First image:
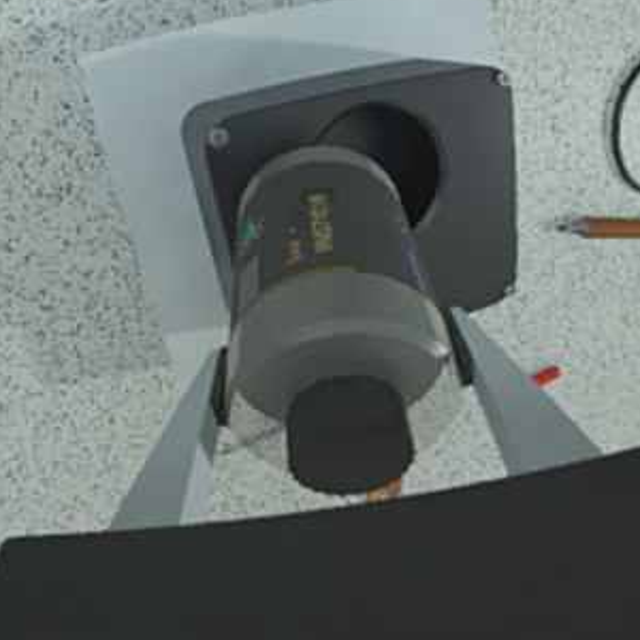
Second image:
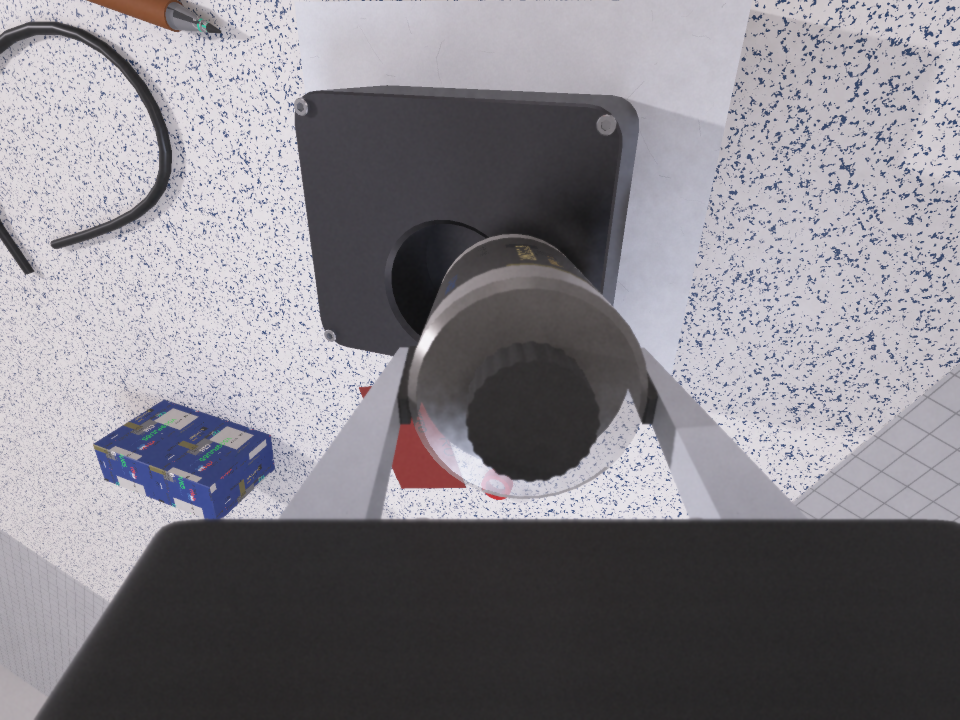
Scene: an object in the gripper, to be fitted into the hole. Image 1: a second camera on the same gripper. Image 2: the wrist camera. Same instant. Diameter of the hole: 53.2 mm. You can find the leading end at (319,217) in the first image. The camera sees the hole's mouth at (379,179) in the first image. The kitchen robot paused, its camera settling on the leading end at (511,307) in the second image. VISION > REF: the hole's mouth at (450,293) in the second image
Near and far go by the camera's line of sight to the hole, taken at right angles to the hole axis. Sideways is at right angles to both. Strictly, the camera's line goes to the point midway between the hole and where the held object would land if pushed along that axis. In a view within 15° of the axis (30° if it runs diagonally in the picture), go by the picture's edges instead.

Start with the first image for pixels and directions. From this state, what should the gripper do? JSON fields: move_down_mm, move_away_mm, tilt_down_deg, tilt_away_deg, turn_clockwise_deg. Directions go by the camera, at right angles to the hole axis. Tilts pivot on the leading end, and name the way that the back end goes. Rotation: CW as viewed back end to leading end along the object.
{"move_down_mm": -21.6, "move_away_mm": 18.5, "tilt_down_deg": -20, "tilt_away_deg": 7, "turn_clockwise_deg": 0}
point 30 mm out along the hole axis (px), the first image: (423,201)
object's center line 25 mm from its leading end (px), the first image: (325,261)
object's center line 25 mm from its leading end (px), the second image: (514,326)
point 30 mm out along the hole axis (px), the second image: (416,323)
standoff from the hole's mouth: 11.4 mm
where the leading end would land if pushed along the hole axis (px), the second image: (520,296)
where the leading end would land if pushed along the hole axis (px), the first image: (307,208)
